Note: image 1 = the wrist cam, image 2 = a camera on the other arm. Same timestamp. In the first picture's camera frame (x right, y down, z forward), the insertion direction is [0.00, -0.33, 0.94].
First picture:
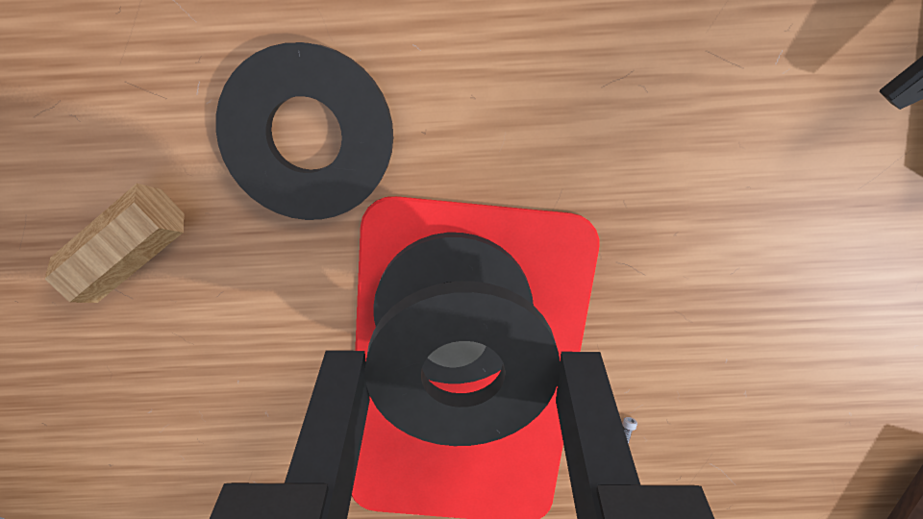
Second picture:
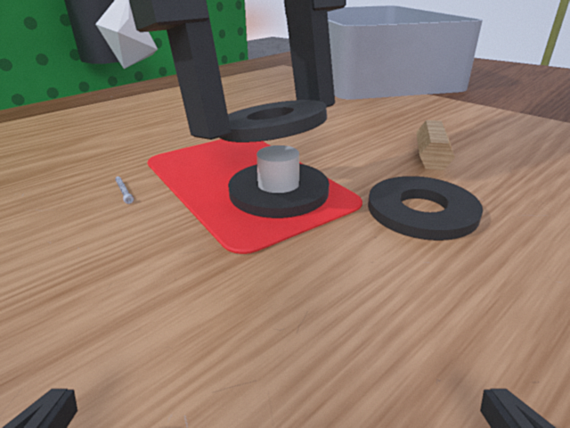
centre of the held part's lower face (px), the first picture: (462,361)
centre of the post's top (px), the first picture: (452,336)
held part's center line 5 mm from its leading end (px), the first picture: (463,374)
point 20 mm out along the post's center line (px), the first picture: (451,372)
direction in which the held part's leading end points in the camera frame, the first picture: [-0.04, -0.48, 0.88]
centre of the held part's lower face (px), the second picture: (272,125)
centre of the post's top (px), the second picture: (277,153)
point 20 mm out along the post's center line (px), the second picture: (277,111)
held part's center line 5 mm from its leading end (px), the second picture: (270,114)
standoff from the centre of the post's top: 14.1 mm
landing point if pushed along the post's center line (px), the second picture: (273,154)
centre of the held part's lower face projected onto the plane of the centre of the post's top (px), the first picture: (462,337)
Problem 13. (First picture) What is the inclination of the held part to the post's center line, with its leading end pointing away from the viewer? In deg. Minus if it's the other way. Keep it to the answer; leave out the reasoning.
-9
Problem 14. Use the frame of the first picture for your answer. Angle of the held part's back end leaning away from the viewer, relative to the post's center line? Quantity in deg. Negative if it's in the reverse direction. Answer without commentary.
+9
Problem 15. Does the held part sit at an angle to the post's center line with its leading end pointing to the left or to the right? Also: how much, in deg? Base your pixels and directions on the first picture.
3 deg left
